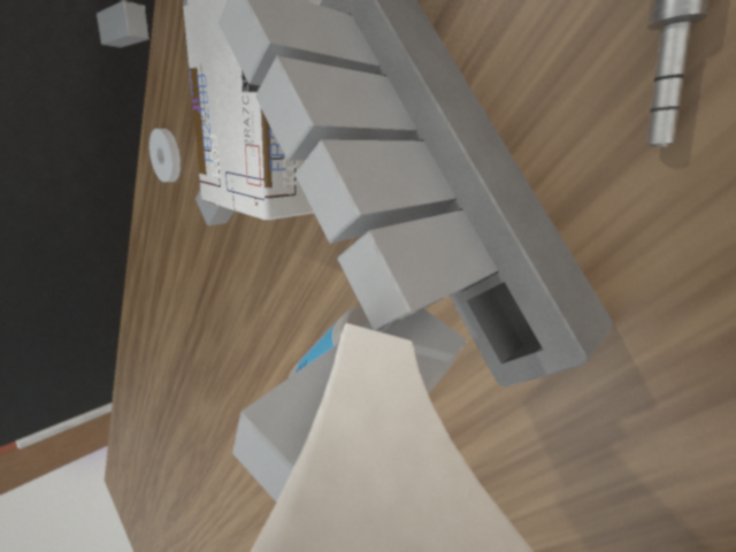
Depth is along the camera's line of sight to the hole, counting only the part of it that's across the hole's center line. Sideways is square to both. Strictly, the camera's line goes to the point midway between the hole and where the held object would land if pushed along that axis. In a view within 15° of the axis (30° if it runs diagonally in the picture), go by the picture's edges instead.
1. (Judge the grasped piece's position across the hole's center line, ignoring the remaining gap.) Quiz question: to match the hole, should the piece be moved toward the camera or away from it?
Toward it
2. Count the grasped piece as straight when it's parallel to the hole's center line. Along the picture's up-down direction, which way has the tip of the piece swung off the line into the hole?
Upward
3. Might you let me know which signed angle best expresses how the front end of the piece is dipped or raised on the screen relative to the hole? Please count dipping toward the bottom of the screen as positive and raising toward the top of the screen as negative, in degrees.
-7.9°
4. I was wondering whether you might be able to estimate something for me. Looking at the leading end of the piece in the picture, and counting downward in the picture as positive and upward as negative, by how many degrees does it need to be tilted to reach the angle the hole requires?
+7.9°
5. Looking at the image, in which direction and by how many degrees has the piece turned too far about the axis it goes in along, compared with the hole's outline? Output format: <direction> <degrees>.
counterclockwise 27.0
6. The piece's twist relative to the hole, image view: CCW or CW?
CCW
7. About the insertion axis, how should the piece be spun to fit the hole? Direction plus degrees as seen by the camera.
CW 27.0°
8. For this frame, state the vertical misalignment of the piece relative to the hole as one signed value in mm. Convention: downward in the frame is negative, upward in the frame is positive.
+9.7 mm
